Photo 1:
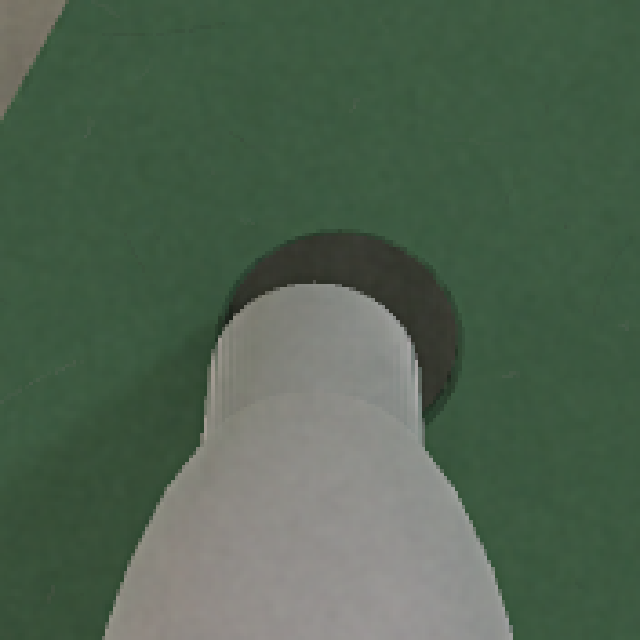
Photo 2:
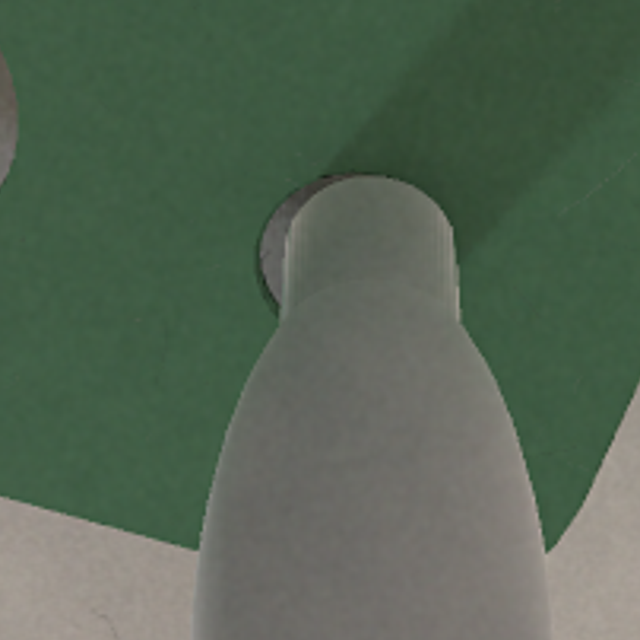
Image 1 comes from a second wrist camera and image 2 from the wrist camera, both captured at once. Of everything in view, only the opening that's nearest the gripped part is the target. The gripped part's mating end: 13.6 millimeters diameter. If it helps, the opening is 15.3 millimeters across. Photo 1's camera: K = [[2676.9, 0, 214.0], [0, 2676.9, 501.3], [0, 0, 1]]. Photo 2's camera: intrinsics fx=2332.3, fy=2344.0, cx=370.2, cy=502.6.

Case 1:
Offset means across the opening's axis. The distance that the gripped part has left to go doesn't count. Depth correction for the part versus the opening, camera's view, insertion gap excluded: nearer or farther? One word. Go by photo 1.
nearer
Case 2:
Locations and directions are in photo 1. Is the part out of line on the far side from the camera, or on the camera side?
On the far side from the camera, 2 mm.
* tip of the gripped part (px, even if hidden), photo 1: (314, 376)
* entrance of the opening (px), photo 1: (339, 347)
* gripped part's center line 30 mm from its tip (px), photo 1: (310, 596)
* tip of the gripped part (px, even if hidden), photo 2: (370, 250)
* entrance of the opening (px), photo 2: (354, 263)
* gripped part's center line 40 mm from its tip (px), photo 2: (371, 530)
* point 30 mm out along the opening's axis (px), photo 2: (352, 461)
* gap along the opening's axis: 1 mm
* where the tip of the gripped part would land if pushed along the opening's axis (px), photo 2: (370, 243)
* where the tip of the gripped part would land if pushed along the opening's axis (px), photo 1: (314, 368)
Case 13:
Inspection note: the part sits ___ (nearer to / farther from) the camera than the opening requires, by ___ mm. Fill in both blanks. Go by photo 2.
Nearer to, 2 mm
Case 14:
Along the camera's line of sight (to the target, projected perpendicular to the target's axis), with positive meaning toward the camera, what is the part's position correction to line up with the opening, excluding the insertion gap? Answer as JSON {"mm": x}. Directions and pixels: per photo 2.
{"mm": -2}
